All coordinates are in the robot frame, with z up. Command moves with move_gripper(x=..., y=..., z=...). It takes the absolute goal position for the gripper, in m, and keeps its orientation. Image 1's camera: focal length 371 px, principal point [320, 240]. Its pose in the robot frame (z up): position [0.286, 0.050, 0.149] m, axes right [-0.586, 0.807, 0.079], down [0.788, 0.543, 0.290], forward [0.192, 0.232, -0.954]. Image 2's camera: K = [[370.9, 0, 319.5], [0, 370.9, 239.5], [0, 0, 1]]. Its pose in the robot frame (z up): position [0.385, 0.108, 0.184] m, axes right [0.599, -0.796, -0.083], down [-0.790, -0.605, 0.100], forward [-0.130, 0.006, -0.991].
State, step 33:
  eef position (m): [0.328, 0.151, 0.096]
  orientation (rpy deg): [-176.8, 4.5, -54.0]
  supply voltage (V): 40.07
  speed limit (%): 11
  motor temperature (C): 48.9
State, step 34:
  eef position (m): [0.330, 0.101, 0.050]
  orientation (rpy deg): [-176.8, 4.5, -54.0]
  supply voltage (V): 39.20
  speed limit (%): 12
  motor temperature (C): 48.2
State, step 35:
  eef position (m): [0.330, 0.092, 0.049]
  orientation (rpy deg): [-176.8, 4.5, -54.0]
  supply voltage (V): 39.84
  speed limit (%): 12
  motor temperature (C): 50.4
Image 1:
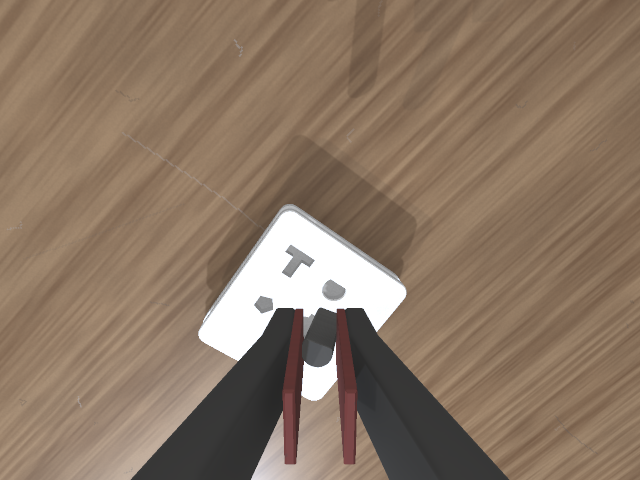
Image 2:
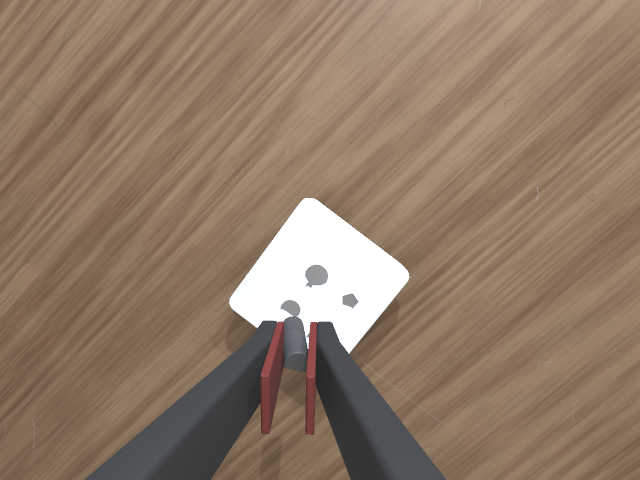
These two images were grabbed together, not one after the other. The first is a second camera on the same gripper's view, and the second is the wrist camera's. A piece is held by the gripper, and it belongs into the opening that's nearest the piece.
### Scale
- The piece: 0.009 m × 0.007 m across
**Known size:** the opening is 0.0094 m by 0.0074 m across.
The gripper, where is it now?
[0.330, 0.092, 0.049]
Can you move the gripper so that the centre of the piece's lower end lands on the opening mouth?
move_gripper(x=0.327, y=0.096, z=0.027)
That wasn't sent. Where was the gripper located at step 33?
[0.328, 0.151, 0.096]
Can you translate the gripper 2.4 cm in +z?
move_gripper(x=0.330, y=0.092, z=0.073)
